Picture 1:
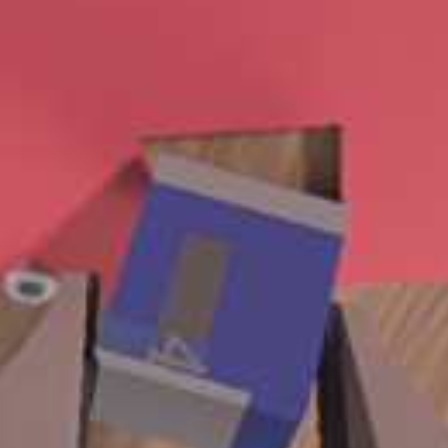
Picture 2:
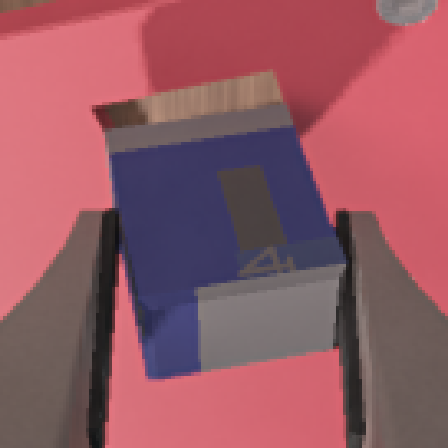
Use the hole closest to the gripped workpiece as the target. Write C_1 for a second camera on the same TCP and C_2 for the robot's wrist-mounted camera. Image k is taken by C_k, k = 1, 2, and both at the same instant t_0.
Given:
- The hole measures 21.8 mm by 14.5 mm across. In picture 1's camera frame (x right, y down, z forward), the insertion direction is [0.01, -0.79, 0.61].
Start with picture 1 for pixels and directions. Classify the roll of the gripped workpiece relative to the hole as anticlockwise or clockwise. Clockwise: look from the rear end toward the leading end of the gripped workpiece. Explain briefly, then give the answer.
Across its leading end, its midline runs from [162, 186] to [327, 234]
Matched to the hole, that would run from [162, 201] to [330, 220]
So it's rolled about 15° clockwise
Answer: Clockwise
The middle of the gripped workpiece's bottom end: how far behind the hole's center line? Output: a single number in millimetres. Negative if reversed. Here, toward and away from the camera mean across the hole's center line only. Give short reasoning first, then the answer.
Picture 1: leading end at [245, 210], hole at [243, 178]
Picture 2: leading end at [195, 155], hole at [197, 131]
Let g be the gap along the axis, d the offset away from picture 1's camera, and s the offset to the right in picture 1
s ≈ 0.1 mm
In picture 1 it looks 3.4 mm out along the axis: 0.72 g + 0.7 d = 3.4
In picture 2 it looks 2.8 mm out along the axis: 0.73 g - 0.66 d + 0.17 s = 2.8
Solving: g = 4.3 mm, d = 0.5 mm
Answer: 0.5
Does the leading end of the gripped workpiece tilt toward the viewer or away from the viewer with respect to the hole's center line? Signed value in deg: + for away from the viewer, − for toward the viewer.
-3
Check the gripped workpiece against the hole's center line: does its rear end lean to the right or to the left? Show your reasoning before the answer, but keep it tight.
Leading end at [245, 210]
20 mm back along its center line: [202, 363]
If it were straight, that would be at [248, 361]
The difference has a component of 45.9 px to the left
At about 10.14 px/mm, that's 45.9 / 10.14 = 4.5 mm
Its rear end leans asin(4.5 / 20) = 13° that way, so its leading end points to the right
Answer: Left
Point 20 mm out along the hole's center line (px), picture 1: [246, 323]
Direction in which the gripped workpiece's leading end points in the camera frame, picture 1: [0.24, -0.80, 0.54]
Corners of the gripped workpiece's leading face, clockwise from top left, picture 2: [112, 130], [275, 106], [272, 178], [119, 202]
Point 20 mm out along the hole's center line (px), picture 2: [194, 268]
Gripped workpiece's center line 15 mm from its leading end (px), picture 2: [222, 248]
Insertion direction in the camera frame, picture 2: [0.01, -0.79, 0.61]
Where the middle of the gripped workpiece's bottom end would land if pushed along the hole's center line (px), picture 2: [196, 128]
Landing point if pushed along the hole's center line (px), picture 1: [244, 182]
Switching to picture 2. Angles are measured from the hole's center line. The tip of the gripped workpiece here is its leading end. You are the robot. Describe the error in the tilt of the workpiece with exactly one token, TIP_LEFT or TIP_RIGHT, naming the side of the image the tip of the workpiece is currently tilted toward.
TIP_LEFT
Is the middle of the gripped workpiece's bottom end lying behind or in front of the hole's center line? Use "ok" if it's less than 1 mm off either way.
ok
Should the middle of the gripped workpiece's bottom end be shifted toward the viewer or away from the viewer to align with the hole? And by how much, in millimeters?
0.5 mm away
